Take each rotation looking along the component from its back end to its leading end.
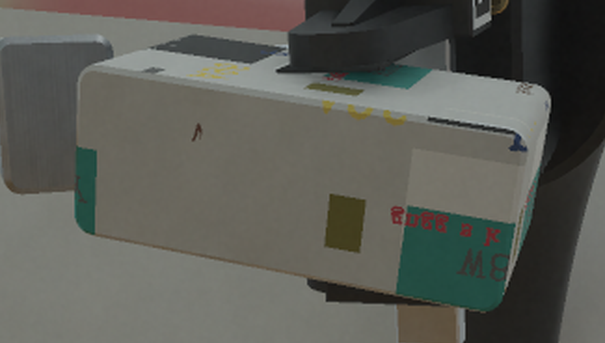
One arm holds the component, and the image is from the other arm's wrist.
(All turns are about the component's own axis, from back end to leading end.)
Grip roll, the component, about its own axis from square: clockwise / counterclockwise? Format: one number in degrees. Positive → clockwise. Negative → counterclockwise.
-10.3
